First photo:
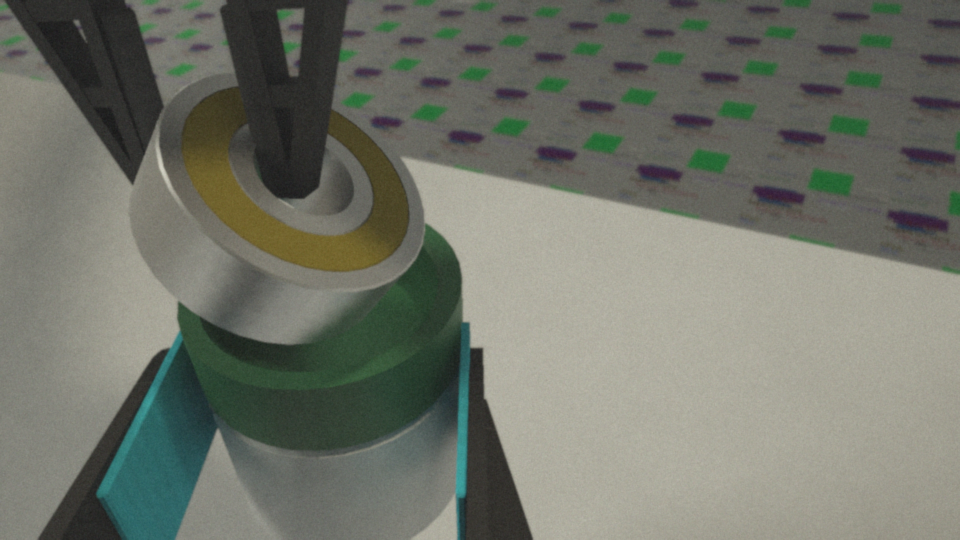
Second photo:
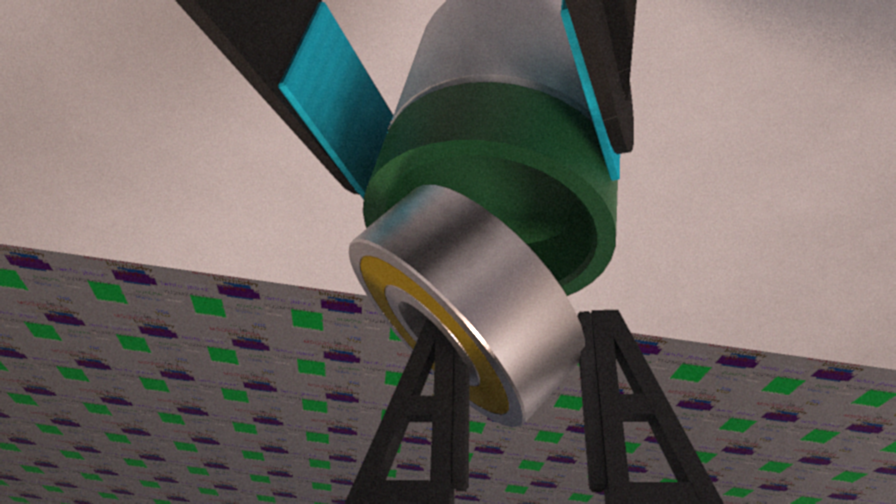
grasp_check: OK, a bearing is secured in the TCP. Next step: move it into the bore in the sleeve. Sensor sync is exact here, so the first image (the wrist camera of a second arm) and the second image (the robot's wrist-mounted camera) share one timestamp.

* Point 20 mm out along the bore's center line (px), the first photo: (302, 172)

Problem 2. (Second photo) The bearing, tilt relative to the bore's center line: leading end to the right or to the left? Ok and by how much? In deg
Right, 33 degrees

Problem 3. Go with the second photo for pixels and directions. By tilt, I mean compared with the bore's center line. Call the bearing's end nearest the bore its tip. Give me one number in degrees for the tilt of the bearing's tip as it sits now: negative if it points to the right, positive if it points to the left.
-33°
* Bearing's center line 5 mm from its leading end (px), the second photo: (466, 302)
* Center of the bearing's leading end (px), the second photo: (489, 280)
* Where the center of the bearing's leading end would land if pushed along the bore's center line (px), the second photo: (501, 213)

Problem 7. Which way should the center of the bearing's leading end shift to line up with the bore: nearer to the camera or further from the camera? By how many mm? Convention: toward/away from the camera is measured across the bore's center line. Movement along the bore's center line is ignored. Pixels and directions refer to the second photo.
Further, 6.5 mm
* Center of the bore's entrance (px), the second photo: (485, 235)
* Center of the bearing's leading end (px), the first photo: (269, 231)
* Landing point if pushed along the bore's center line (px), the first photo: (286, 303)

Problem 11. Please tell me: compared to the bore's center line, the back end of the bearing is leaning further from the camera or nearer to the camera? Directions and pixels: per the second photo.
Further

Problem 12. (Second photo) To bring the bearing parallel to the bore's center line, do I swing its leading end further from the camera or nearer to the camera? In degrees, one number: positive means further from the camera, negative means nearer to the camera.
10
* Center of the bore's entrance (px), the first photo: (323, 281)
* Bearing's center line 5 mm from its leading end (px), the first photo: (283, 209)
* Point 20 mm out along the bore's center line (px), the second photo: (466, 336)
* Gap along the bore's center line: 13.5 mm
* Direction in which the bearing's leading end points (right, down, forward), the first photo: [-0.56, 0.55, 0.62]
